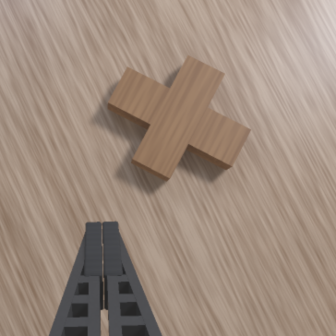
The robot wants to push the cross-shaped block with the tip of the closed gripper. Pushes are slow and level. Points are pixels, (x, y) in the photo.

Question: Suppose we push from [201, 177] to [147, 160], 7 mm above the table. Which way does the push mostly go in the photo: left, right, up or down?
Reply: left

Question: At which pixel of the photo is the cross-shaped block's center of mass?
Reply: [177, 119]

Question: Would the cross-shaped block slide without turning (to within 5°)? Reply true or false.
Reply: false
